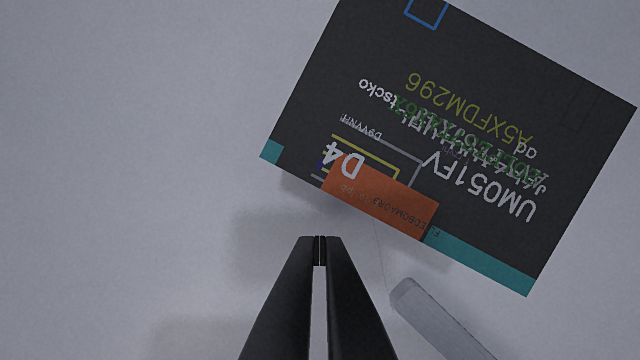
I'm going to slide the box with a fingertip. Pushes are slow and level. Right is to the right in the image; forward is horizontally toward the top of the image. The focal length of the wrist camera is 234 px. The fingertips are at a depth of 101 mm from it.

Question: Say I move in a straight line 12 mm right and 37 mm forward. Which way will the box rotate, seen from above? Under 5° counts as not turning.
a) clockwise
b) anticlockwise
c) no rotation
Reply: a
